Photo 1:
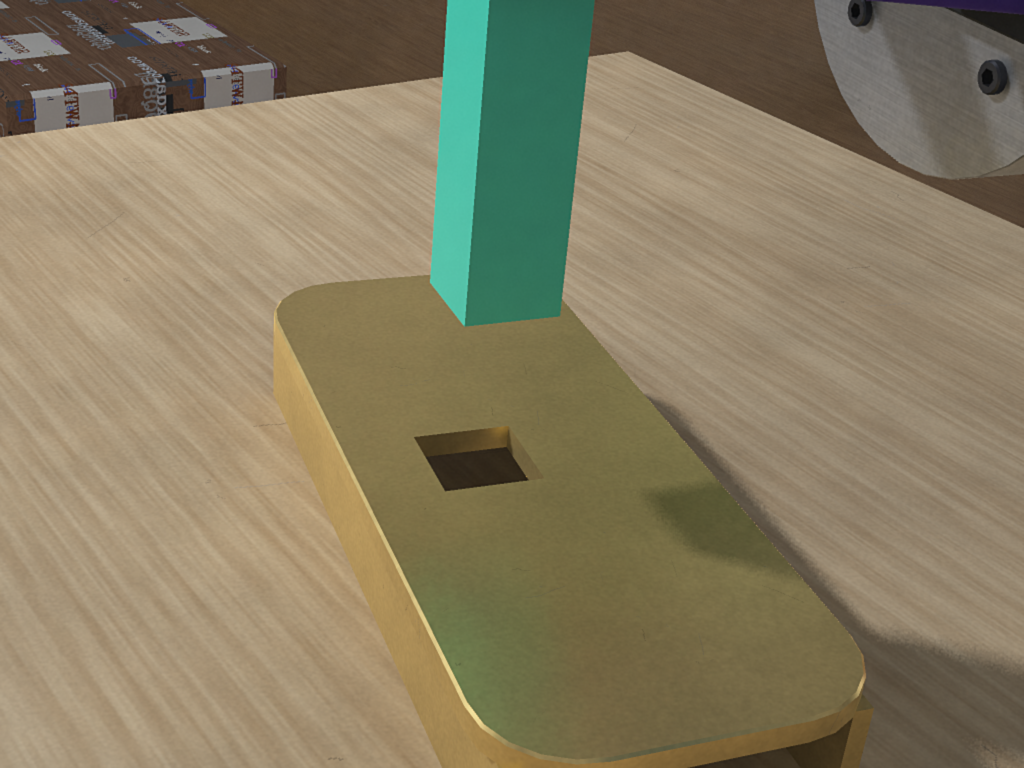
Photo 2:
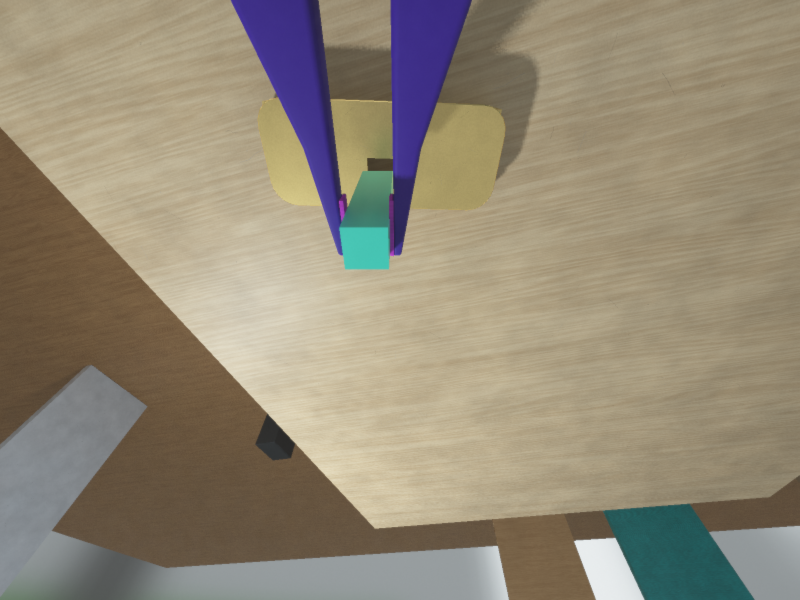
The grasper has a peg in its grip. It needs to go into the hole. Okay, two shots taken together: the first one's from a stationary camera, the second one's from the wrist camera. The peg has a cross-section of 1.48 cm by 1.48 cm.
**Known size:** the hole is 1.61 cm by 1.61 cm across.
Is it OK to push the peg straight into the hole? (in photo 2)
Yes. It's lined up and straight, so guide it straight in.

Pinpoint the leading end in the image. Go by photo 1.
[494, 299]

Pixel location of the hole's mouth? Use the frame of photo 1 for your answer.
[478, 457]

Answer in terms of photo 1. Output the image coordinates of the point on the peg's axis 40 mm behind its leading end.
[516, 32]

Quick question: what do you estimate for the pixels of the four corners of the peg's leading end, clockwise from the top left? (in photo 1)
[430, 282], [521, 273], [560, 316], [464, 326]

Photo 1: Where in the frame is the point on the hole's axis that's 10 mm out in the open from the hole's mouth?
[482, 401]

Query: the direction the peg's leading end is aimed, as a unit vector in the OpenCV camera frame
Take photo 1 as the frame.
[-0.08, 0.87, 0.48]

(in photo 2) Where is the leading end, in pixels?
[378, 186]

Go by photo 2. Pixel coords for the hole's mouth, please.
[381, 173]

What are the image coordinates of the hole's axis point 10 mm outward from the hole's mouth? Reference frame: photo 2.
[380, 178]

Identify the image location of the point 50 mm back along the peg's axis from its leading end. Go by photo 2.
[370, 226]

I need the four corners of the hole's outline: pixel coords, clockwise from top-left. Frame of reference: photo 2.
[366, 157], [395, 158], [394, 188], [368, 187]

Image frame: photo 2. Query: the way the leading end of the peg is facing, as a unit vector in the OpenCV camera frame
[0.00, -0.61, 0.80]

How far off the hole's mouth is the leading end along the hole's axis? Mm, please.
27.4 mm

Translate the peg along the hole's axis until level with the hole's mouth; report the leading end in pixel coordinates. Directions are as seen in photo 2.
[381, 172]

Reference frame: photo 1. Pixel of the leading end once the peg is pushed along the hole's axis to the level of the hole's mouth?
[480, 457]

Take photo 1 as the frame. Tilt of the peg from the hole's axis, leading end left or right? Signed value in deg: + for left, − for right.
0
